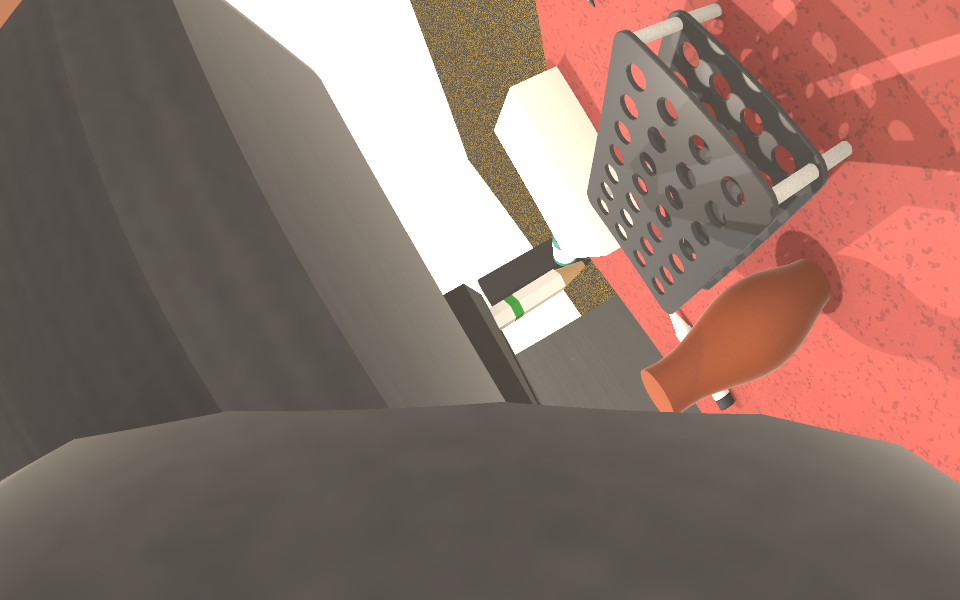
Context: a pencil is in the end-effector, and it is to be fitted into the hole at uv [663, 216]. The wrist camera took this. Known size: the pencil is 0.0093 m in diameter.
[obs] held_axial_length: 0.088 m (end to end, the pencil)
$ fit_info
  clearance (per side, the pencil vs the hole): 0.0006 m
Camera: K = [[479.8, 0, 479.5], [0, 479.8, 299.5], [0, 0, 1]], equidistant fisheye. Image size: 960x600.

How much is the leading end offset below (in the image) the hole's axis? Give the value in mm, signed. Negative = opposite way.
0
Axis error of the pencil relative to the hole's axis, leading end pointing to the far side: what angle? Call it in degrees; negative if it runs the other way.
13
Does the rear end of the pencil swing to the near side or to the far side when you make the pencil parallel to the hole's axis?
Far side
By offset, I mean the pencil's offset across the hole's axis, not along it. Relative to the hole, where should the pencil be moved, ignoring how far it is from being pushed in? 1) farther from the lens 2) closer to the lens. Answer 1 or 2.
2
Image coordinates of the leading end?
[590, 259]
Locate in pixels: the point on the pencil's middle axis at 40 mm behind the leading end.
[508, 311]
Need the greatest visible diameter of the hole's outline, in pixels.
26 px
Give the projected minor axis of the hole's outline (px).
11 px
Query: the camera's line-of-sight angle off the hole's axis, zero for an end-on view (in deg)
64°
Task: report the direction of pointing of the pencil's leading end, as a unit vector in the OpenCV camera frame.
[0.83, -0.50, 0.26]
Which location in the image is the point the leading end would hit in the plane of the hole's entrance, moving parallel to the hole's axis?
[657, 220]
